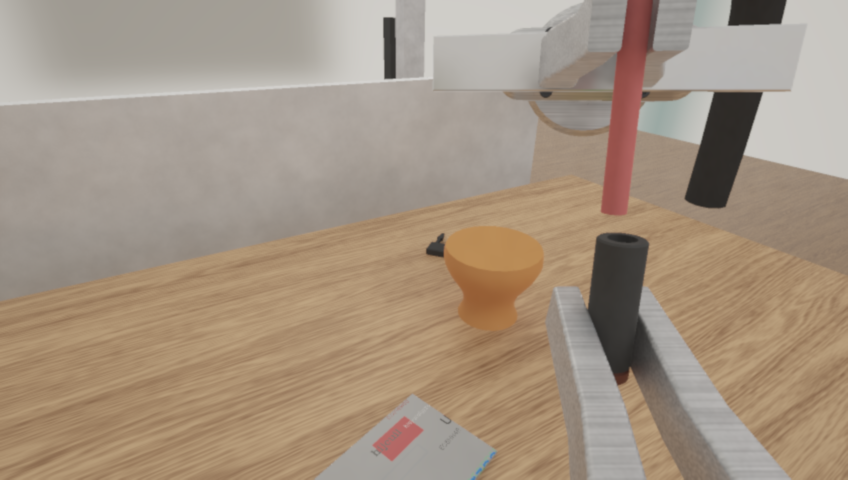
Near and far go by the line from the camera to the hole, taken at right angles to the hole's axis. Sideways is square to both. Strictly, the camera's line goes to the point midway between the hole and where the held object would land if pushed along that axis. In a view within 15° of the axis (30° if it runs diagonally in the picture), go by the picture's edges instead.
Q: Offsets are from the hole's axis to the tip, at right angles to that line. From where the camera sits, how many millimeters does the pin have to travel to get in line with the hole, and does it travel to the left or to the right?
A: 2 mm, to the right
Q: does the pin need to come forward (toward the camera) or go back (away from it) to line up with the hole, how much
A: forward, 7 mm
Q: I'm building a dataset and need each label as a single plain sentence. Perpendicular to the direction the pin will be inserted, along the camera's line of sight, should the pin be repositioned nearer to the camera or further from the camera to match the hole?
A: It should be repositioned nearer to the camera.
